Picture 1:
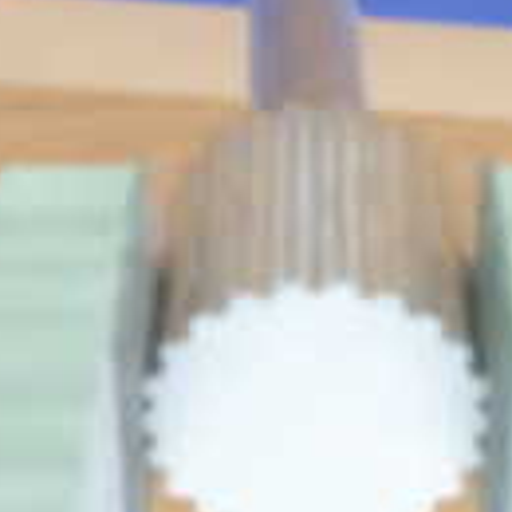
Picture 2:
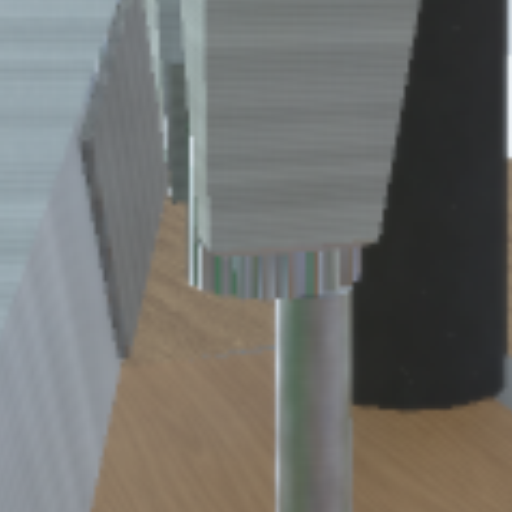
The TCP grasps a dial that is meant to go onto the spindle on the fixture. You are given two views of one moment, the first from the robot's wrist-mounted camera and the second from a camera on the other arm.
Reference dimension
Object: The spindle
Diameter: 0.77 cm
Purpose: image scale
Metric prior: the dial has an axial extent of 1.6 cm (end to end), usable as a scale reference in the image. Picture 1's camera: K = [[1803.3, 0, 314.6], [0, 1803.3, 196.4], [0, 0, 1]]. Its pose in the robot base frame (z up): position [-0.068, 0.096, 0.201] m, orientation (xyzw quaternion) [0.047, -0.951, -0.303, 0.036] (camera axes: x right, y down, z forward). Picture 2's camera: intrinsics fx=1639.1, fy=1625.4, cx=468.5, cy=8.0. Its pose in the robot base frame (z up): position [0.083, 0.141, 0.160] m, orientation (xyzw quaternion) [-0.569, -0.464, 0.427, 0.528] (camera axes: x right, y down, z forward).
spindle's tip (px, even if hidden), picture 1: (318, 266)
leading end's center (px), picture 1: (315, 229)
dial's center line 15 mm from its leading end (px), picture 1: (315, 411)
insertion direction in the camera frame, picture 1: [-0.04, -0.58, 0.81]
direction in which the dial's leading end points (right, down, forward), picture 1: [0.00, -0.58, 0.82]
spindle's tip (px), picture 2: (312, 288)
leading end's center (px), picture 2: (274, 275)
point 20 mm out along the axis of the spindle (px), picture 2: (312, 92)
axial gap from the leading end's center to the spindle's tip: 1.7 mm
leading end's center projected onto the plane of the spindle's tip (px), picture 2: (274, 292)
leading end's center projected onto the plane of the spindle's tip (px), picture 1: (314, 211)

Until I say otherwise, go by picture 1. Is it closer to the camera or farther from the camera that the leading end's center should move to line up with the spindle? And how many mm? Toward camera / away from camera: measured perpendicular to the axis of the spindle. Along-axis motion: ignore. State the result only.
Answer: farther, 4.0 mm

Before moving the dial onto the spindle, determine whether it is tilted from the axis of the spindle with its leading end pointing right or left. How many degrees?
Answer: right, 2 deg

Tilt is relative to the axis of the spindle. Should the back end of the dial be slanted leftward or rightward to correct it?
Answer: It should be slanted rightward.
